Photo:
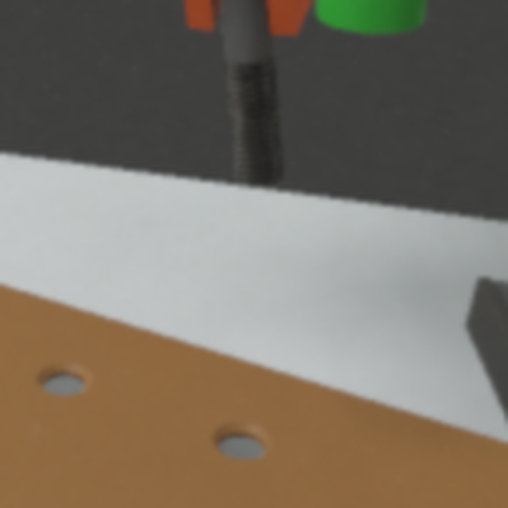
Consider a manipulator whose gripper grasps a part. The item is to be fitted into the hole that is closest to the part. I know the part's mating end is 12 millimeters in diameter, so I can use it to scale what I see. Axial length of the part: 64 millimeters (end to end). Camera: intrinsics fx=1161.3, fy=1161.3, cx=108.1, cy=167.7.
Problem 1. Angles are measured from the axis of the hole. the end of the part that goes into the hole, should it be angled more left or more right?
left
